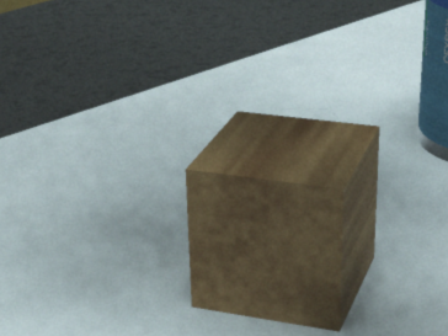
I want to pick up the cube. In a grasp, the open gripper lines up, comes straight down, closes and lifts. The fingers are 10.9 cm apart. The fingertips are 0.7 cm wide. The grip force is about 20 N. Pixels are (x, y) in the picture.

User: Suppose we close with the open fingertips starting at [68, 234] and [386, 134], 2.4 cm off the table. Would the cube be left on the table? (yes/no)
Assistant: yes
